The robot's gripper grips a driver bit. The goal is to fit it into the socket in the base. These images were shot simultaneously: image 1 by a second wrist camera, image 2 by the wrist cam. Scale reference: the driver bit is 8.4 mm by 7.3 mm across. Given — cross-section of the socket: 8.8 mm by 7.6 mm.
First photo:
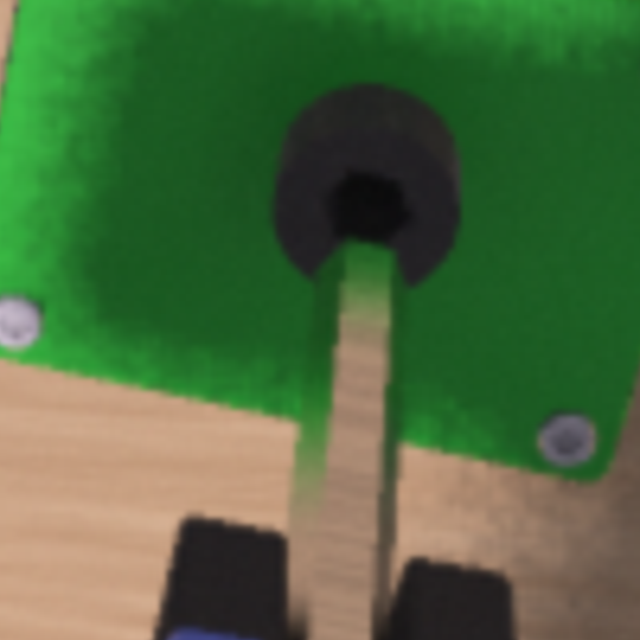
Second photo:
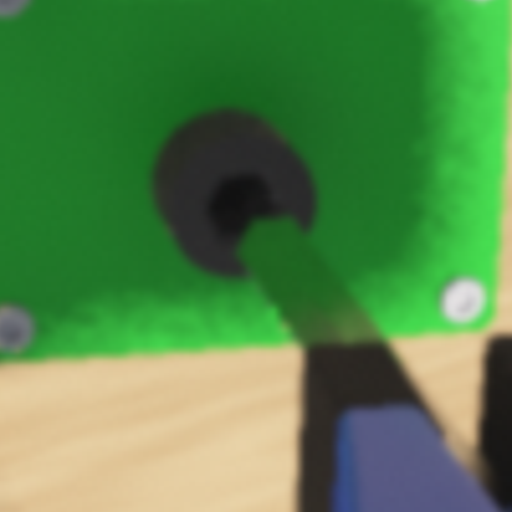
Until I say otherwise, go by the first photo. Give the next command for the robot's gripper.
It's lined up and straight, so push it straight in.
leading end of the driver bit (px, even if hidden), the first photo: (362, 277)
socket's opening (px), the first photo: (366, 214)
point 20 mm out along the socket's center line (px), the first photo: (359, 309)
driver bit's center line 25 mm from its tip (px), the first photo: (350, 415)
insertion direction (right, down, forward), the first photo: [0.04, -0.37, 0.93]
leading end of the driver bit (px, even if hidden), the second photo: (271, 248)
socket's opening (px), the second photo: (243, 207)
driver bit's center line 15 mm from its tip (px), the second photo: (306, 296)
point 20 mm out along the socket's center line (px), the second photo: (284, 266)
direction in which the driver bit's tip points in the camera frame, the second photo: [-0.10, -0.29, 0.95]
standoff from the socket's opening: 13.9 mm
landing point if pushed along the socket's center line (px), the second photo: (243, 208)
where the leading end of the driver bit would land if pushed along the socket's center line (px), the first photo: (366, 212)
